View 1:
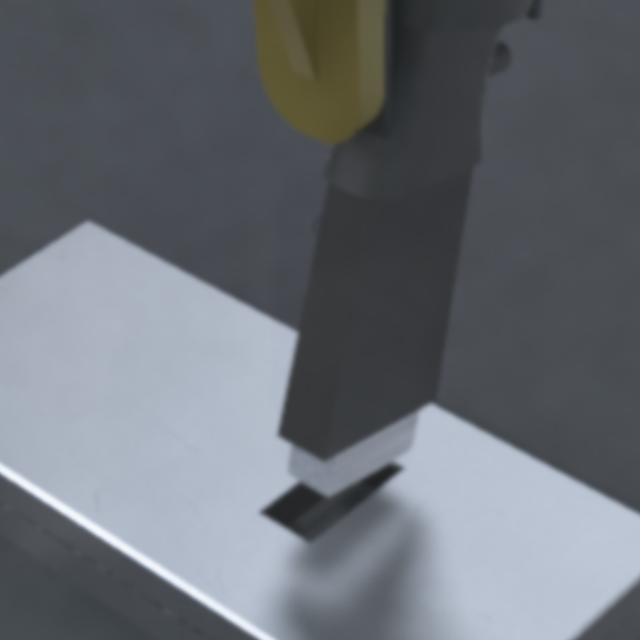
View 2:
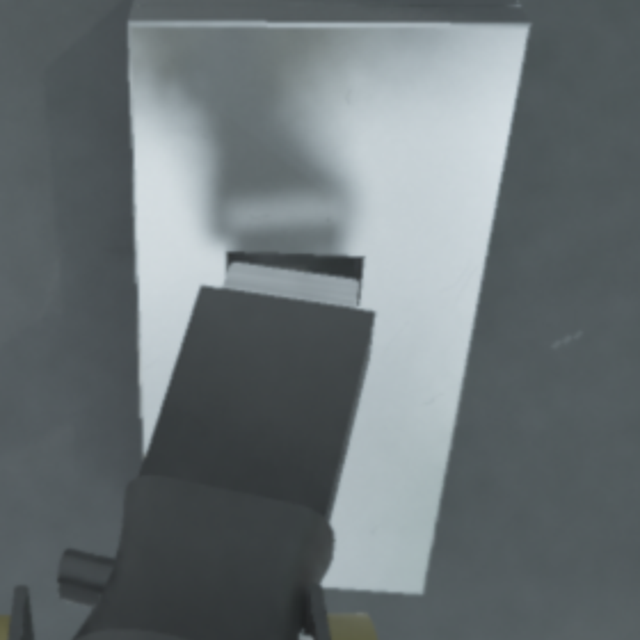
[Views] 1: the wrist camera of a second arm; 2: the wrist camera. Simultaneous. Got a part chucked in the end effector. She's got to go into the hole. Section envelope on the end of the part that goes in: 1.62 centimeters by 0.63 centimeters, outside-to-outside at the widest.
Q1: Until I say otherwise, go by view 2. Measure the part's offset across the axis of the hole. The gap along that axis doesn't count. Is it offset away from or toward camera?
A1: Toward
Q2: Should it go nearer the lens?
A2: No
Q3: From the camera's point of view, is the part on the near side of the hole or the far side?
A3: The near side.
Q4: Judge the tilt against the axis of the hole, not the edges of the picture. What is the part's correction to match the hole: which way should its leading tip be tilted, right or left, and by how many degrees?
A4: Left, 11 degrees
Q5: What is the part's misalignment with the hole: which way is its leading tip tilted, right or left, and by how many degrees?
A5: Right, 11 degrees
